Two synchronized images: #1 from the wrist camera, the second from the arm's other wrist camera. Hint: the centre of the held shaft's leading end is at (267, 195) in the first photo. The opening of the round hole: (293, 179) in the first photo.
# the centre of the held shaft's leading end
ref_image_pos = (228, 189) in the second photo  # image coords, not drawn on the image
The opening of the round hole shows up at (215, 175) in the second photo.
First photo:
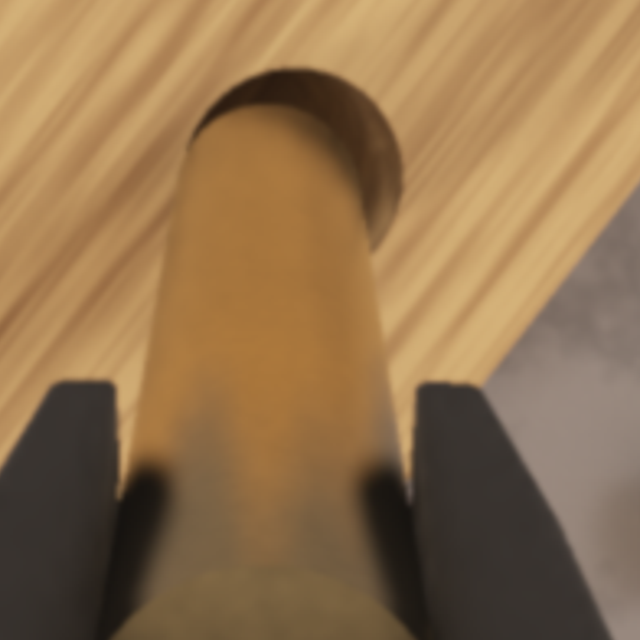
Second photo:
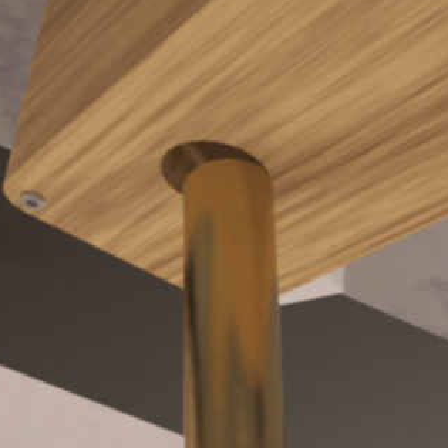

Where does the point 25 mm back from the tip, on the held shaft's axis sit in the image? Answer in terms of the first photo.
(267, 278)
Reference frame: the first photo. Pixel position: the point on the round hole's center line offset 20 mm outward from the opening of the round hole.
(341, 214)
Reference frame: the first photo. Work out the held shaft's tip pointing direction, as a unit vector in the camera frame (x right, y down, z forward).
[-0.01, -0.25, 0.97]
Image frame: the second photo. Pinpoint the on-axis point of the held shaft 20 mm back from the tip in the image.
(231, 298)
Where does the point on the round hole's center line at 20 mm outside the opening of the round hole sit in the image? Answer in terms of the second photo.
(196, 287)
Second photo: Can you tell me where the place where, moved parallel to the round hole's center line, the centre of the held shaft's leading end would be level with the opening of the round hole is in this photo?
(231, 174)
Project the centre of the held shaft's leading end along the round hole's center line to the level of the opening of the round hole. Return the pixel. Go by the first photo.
(261, 191)
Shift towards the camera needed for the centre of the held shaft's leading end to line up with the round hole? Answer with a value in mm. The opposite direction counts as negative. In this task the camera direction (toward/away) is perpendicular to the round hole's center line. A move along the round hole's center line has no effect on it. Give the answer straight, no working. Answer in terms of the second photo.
-1.1
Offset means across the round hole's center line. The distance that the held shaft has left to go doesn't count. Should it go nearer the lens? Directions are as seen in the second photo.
No
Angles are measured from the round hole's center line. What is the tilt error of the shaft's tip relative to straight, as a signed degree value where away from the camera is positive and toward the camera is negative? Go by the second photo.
+6.5°
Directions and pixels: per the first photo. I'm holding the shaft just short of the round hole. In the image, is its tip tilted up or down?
Up
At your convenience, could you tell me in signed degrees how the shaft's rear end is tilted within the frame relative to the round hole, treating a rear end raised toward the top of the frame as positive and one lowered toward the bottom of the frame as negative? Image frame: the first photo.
-5.4°
